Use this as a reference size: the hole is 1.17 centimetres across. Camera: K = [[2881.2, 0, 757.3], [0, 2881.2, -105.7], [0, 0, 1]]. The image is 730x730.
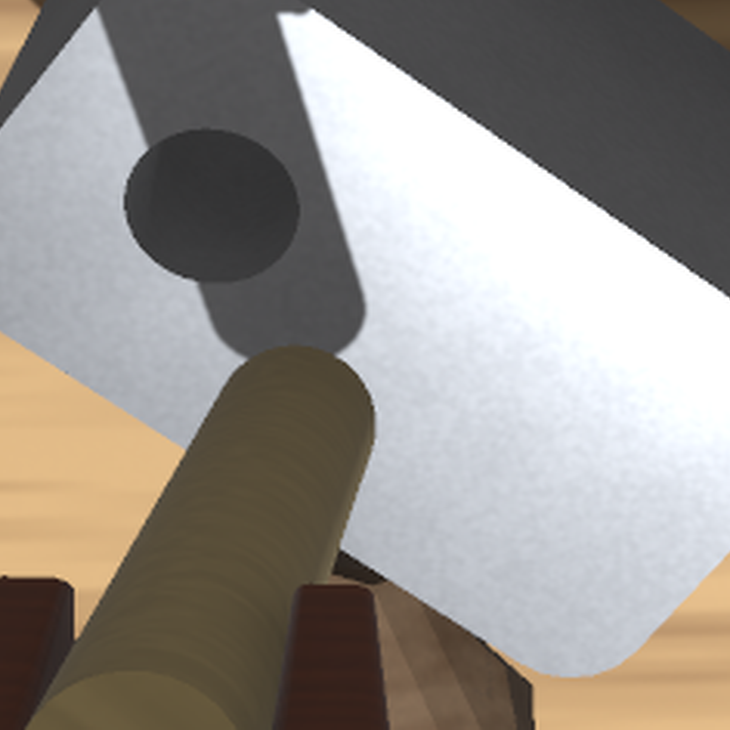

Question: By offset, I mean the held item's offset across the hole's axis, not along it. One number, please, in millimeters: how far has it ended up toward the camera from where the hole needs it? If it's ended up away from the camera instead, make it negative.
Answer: -8 mm

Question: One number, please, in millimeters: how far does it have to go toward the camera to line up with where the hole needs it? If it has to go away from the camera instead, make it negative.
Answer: +8 mm

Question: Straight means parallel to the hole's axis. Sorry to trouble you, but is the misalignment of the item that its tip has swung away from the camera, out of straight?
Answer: Yes

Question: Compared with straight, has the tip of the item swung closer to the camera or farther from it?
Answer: farther
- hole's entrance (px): (211, 207)
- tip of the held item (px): (294, 425)
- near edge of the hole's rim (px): (232, 132)
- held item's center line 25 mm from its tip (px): (243, 538)
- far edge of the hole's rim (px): (192, 280)
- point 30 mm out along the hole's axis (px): (130, 455)
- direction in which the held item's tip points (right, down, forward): [-0.05, -0.07, 1.00]
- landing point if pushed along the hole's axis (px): (314, 342)
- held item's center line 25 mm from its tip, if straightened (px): (238, 664)
